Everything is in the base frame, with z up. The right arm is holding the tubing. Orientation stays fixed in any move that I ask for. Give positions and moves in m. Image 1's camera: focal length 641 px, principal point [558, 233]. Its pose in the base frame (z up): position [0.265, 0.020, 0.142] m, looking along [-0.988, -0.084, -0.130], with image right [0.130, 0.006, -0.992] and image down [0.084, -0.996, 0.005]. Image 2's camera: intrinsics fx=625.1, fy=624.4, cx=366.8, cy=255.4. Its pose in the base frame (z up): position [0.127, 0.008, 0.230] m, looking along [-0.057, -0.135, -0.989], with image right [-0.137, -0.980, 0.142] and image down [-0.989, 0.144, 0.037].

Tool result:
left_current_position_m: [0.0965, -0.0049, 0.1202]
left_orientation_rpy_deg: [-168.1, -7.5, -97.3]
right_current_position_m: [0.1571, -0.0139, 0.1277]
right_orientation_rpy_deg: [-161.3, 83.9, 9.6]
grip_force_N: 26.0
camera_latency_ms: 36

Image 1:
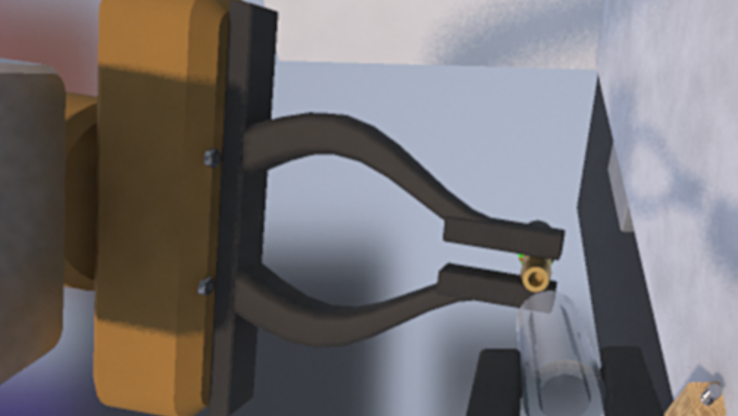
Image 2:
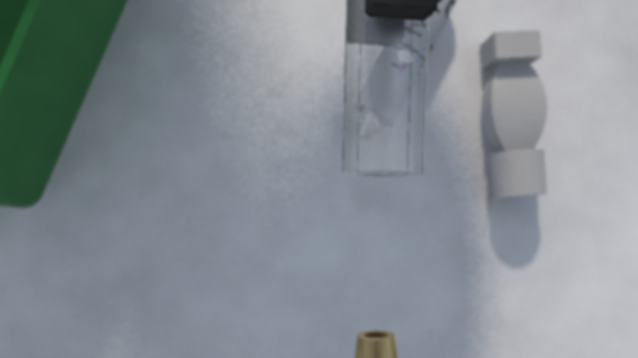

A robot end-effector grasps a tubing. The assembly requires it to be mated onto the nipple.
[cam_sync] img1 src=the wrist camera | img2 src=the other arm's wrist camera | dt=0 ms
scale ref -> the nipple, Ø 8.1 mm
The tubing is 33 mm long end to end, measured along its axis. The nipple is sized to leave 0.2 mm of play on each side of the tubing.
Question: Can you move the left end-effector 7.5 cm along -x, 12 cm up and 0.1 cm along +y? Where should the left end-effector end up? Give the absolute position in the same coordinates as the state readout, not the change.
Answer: [0.0215, -0.0039, 0.2402]
